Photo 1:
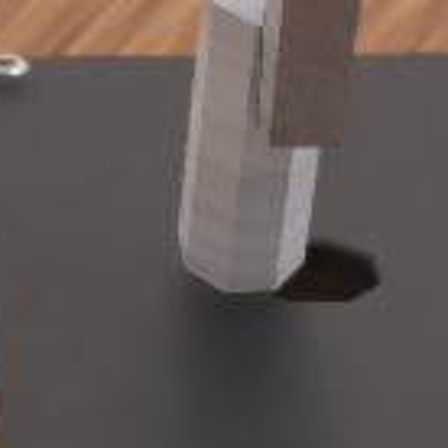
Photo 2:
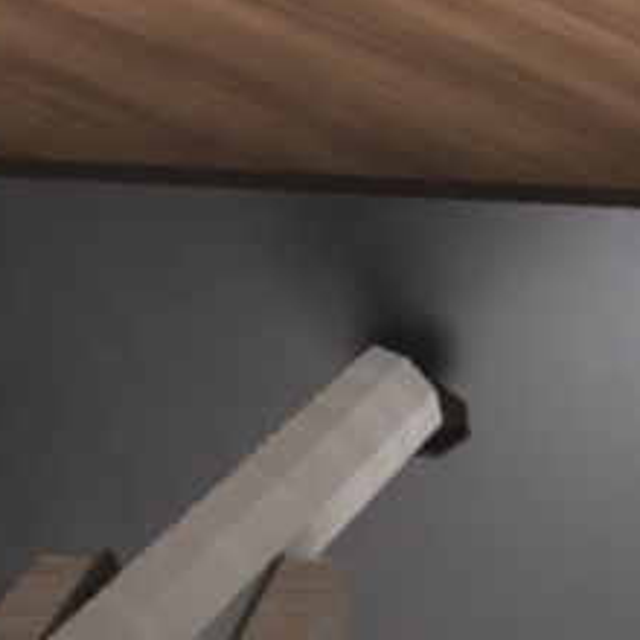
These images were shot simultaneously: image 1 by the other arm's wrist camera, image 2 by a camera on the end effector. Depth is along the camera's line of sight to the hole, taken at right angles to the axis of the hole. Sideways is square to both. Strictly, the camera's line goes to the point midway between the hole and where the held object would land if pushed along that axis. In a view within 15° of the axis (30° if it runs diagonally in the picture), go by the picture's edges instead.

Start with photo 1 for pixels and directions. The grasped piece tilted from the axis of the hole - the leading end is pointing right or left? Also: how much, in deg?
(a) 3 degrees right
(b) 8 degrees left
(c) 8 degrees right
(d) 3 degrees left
d
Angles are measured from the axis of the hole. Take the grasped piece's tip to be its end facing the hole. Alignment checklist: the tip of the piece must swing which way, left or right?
right
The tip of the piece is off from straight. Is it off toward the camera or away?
away
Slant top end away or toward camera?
away
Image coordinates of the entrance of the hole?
[309, 269]
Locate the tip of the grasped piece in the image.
[240, 247]
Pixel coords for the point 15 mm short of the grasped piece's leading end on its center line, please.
[254, 134]
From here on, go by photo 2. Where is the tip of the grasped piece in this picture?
[398, 390]
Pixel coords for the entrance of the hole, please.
[410, 416]
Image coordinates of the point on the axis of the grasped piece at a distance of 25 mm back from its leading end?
[182, 603]
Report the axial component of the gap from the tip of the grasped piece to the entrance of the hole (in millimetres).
2.2 mm
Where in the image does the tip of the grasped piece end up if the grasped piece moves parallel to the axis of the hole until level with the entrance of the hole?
[406, 374]
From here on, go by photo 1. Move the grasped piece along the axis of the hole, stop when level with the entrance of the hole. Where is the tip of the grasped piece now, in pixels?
[239, 268]
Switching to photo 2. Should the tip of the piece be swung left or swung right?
It should be swung left.
